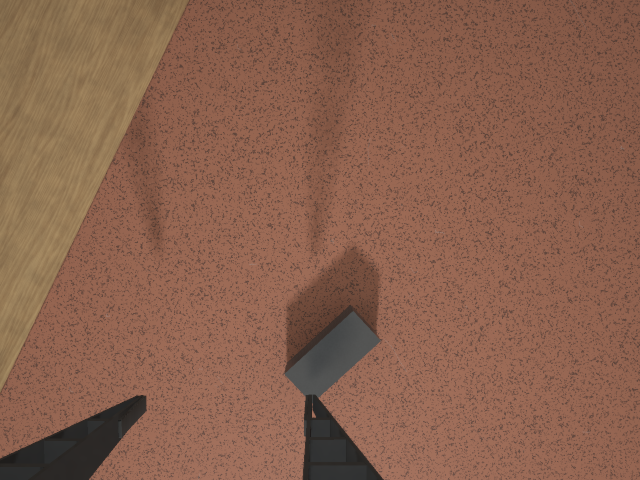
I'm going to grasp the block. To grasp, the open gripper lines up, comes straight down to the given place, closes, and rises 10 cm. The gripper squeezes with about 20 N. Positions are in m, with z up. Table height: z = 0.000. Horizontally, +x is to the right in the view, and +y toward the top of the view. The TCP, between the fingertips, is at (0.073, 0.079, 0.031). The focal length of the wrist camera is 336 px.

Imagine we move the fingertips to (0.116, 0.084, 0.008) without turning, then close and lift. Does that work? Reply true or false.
true

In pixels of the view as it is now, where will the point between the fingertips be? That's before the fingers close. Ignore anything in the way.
(317, 369)

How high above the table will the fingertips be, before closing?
0.008 m
